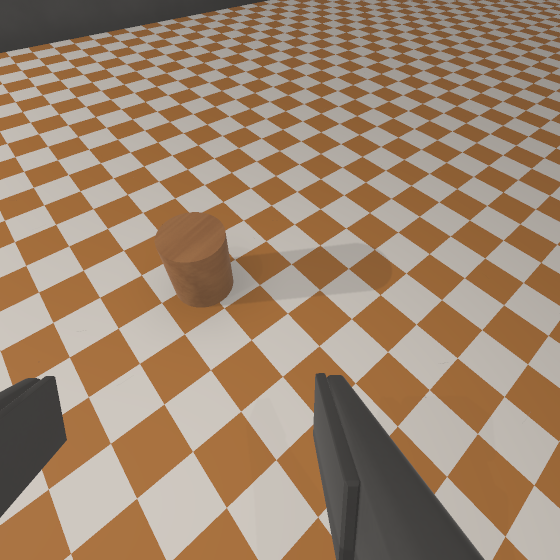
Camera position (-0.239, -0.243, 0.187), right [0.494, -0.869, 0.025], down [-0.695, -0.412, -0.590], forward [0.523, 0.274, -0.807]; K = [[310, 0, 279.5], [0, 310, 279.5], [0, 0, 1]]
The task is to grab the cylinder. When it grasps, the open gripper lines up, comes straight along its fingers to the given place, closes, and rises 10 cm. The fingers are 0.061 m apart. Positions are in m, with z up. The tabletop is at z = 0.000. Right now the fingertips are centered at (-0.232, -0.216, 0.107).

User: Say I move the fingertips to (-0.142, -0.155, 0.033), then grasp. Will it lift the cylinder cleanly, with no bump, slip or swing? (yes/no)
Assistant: no

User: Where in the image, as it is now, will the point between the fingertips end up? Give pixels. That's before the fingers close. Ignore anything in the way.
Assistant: (230, 260)

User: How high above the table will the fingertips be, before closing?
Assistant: 0.033 m

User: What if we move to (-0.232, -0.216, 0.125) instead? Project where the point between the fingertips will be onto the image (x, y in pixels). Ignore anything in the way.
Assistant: (170, 382)

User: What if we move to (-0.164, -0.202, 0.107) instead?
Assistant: (279, 221)
